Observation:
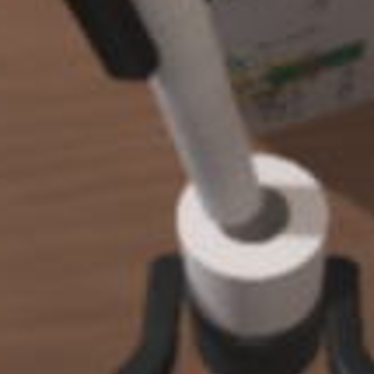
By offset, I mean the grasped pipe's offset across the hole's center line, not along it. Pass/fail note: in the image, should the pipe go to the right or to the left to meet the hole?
To the right
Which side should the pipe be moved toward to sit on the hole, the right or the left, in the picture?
right
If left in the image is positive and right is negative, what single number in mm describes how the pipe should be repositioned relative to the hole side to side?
-3.3 mm
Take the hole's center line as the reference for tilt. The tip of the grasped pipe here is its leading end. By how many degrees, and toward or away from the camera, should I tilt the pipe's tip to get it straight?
5 degrees, away from the camera.
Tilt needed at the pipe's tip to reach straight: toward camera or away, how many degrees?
Away, 5°
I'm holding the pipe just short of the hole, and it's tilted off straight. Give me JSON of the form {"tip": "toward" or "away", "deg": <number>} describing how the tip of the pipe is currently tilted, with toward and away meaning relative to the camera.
{"tip": "toward", "deg": 5}
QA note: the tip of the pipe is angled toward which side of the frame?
Right
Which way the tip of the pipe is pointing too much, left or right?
It points too much to the right.
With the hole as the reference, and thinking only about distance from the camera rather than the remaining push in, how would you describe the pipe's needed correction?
Closer to the camera
